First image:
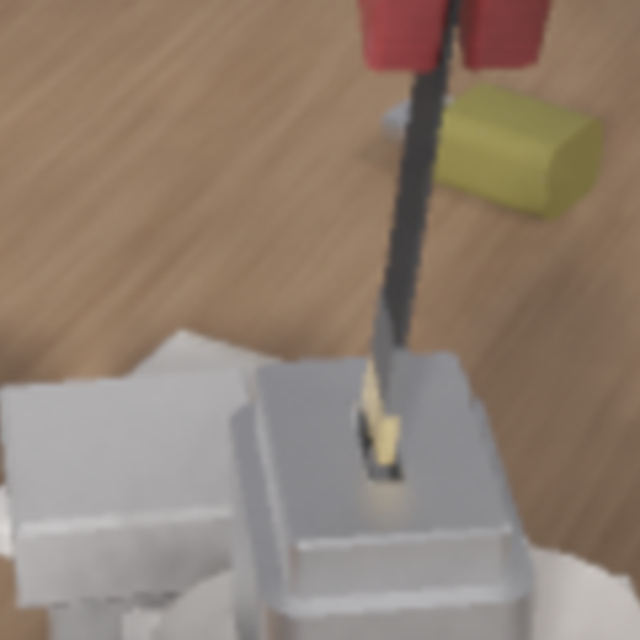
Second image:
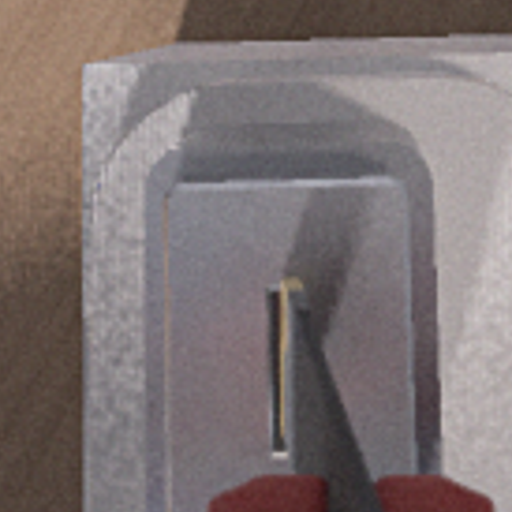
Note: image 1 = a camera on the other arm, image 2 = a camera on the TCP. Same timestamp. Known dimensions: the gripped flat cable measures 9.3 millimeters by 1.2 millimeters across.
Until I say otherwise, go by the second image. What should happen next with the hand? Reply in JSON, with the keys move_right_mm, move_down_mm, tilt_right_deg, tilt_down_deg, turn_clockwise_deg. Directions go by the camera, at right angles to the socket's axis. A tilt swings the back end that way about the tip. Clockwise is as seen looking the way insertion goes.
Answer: {"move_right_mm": -0.1, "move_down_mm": 1.4, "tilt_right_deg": -6, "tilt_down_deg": 0, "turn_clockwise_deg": -2}
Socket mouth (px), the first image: [378, 441]
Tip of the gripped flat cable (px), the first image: [377, 428]
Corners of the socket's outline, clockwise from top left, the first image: [354, 405], [383, 403], [403, 479], [373, 481]
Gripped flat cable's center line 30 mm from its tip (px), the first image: [431, 75]
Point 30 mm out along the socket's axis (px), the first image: [387, 86]
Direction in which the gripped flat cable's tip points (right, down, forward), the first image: [-0.15, 0.83, 0.53]
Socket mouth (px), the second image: [288, 371]
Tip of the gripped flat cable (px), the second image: [289, 349]
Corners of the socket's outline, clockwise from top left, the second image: [270, 291], [304, 290], [307, 452], [273, 453]
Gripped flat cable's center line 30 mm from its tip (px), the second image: [332, 500]
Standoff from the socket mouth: 0.2 mm
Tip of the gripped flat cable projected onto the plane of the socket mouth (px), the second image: [290, 349]
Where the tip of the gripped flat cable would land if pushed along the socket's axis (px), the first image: [377, 431]
